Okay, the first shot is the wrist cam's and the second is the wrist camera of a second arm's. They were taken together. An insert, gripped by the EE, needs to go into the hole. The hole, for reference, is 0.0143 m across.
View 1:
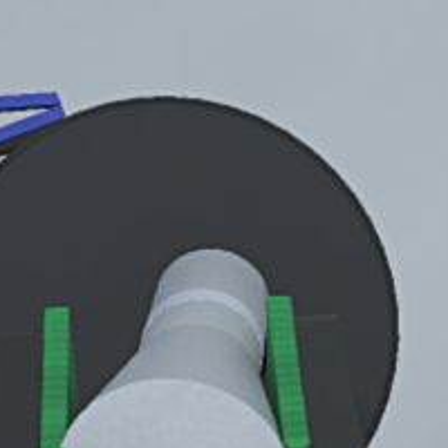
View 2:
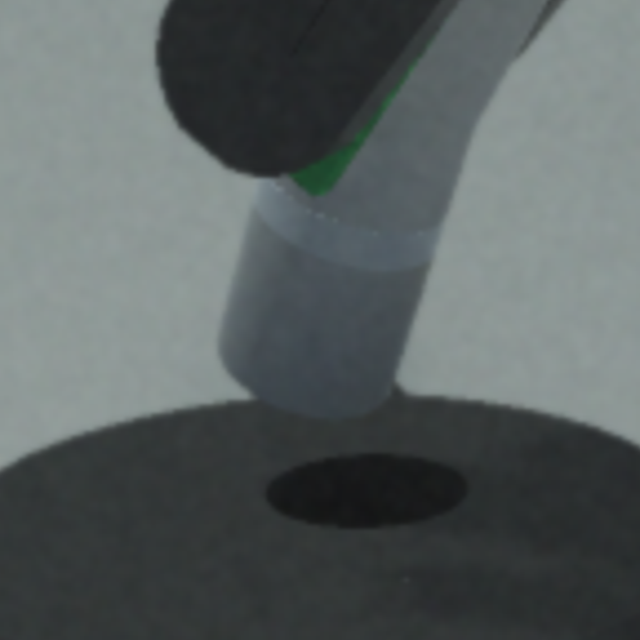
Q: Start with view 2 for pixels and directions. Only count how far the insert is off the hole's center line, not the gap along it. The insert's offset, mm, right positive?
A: -4 mm

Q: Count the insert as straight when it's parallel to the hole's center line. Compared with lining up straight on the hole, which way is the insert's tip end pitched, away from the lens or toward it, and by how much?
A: Away from the lens, 14°

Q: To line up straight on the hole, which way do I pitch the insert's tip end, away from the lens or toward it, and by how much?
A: Toward the lens, 14°

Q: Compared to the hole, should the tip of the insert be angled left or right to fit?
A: Right.

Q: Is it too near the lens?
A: No

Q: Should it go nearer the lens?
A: Yes

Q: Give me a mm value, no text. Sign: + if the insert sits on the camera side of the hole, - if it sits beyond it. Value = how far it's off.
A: -2
